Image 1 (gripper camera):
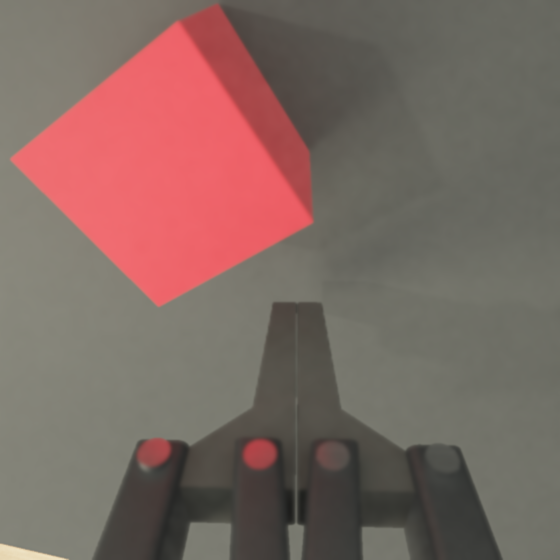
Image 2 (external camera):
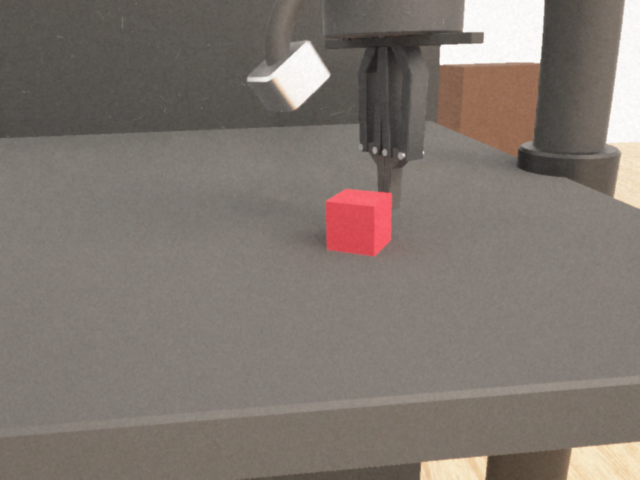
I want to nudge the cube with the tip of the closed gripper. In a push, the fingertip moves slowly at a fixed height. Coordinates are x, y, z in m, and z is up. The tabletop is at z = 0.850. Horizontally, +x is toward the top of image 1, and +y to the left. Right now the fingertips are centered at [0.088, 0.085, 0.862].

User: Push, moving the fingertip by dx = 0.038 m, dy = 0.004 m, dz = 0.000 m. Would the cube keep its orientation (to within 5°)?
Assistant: No
